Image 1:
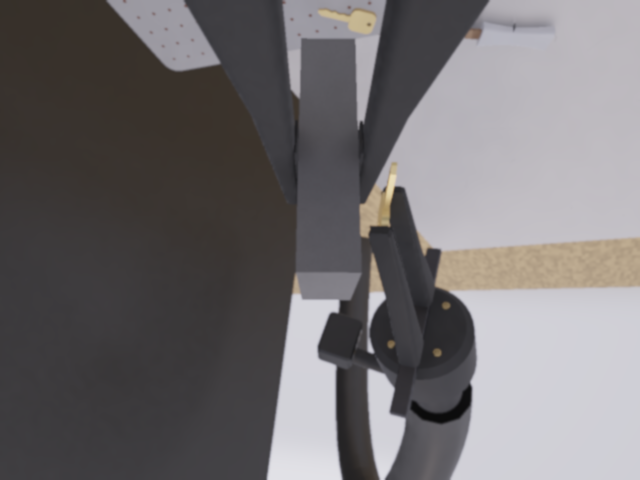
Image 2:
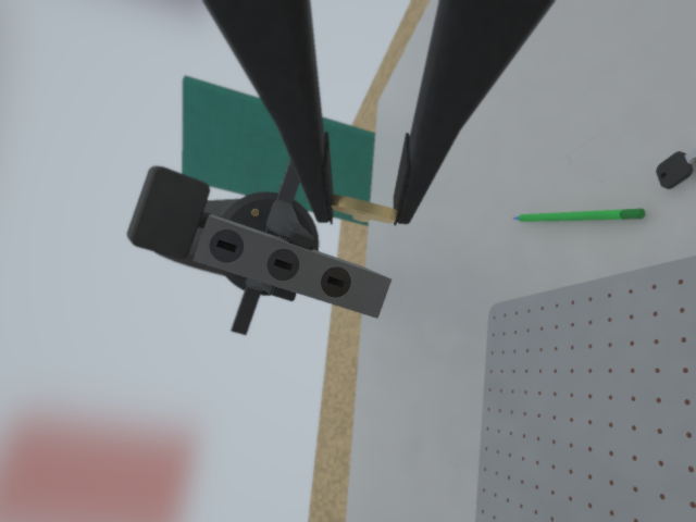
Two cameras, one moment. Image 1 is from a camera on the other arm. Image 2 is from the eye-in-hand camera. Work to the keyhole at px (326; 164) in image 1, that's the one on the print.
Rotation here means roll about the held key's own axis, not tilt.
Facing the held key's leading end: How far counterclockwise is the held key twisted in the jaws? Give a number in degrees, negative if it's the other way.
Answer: +13
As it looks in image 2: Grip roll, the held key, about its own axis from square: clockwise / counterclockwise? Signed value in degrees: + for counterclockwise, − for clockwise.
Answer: -13
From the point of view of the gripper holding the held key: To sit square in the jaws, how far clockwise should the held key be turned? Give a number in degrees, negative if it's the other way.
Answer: -13
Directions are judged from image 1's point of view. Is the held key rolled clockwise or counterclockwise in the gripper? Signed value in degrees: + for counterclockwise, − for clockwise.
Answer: +13
